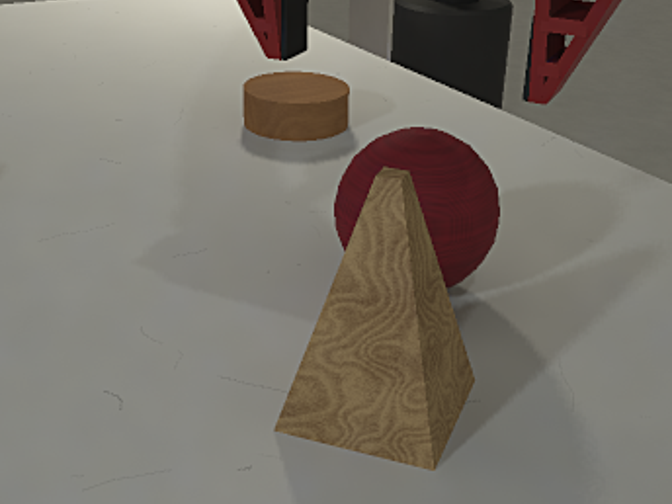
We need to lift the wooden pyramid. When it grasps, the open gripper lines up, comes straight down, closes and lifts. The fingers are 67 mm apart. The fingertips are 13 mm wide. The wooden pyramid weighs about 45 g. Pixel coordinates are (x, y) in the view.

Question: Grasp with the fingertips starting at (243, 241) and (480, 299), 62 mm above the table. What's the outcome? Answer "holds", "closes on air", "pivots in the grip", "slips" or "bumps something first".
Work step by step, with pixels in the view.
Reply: Way in: clear.
Between the pads: nothing. They close 14 mm to the side of it.
Answer: closes on air
